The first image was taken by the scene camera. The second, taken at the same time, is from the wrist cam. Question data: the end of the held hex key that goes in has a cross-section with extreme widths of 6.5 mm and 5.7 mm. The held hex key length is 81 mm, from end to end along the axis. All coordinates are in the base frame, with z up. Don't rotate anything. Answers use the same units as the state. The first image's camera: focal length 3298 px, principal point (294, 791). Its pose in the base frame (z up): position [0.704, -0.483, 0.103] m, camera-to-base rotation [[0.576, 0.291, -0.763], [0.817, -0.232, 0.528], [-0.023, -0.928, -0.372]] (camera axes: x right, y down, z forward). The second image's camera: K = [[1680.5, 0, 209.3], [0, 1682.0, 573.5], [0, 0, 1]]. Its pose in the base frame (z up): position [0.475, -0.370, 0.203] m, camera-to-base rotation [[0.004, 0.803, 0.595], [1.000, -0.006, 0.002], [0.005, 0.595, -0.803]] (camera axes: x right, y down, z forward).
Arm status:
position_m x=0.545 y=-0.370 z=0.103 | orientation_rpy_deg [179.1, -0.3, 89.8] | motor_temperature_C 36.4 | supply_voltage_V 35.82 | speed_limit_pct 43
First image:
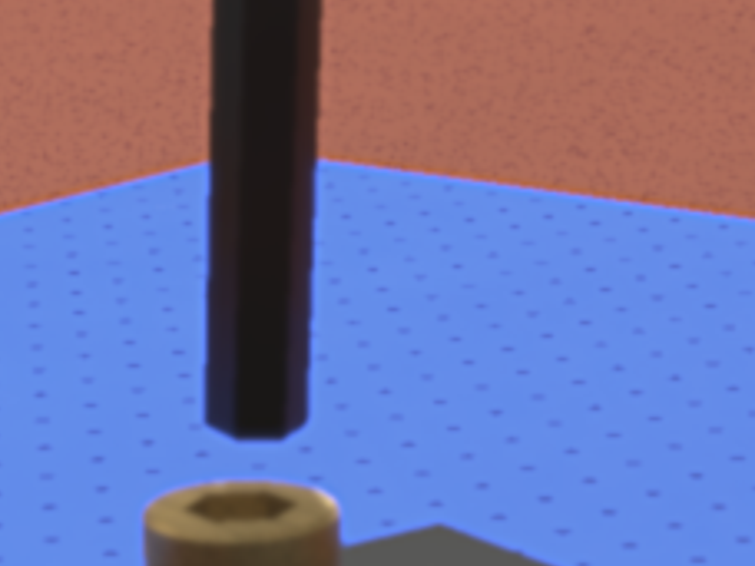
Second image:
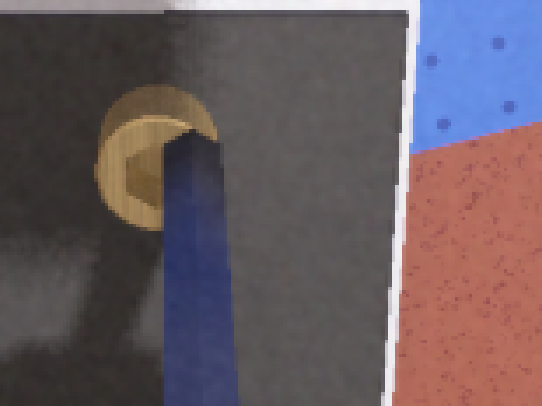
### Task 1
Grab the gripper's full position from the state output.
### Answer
x=0.545 y=-0.370 z=0.103
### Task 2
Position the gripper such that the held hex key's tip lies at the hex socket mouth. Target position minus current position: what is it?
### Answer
x=0.003 y=-0.004 z=-0.004
